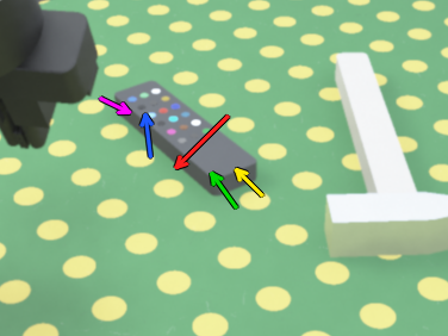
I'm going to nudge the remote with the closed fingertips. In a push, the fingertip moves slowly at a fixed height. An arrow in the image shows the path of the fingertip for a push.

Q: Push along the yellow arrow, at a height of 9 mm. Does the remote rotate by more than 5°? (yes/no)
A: no
